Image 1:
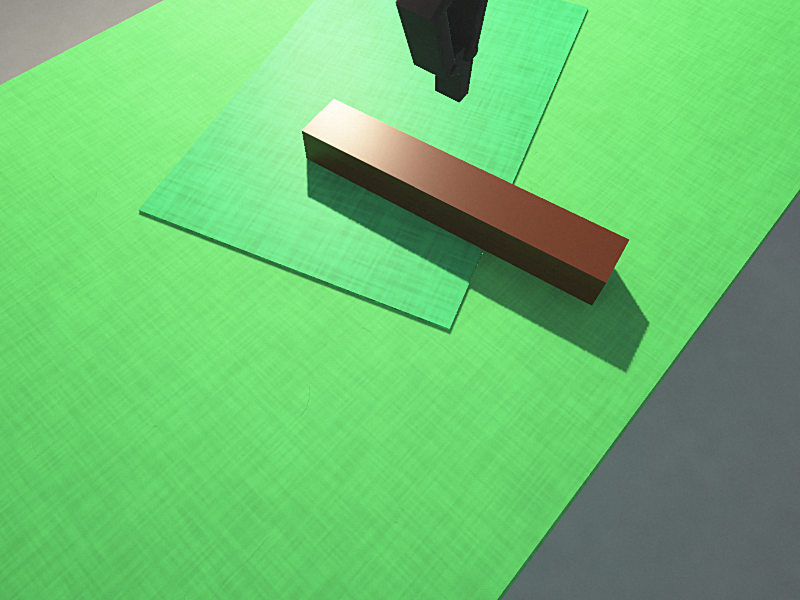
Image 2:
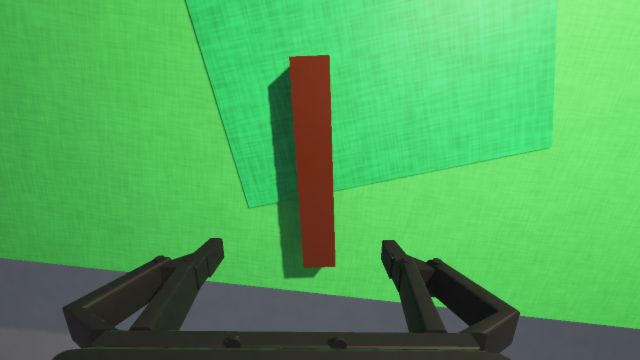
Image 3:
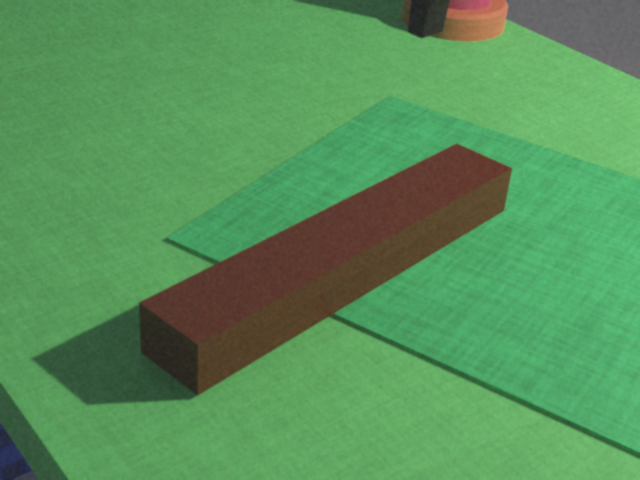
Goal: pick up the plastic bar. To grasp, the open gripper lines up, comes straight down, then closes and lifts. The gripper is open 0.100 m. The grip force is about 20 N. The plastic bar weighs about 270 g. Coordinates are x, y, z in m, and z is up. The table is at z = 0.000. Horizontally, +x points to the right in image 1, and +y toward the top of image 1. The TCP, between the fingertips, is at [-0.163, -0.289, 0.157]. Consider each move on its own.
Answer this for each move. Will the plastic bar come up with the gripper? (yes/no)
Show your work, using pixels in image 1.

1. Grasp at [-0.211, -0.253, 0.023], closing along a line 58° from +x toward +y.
Open fingertips: [368, 210] and [440, 125]
Their height above the table: 0.023 m
Way in: clear.
The fingers overlap it by 0.006 m from their tips.
Width at the pads: 0.040 m
Once gripped, the pads press on it head-on.
Weight: about 270 g
Center of mass: [454, 195], 0.041 m horizontally from the middle of where it's gripped
The pads can hold that.
Answer: yes

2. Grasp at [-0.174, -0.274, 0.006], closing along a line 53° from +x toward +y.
Open fingertips: [415, 248] and [490, 164]
Their height above the table: 0.006 m
Way in: clear.
The fingers overlap it by 0.024 m from their tips.
Width at the pads: 0.041 m
Once gripped, the pads press on it head-on.
Weight: about 270 g
Center of mass: [454, 195], 0.002 m horizontally from the middle of where it's gripped
The pads can hold that.
Answer: yes

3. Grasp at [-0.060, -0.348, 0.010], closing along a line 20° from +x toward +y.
Open fingertips: [564, 309] and [691, 267]
Their height above the table: 0.010 m
Way in: clear.
The fingers overlap it by 0.020 m from their tips.
They only catch its edge, so the first finger pushes it aside.
Answer: no
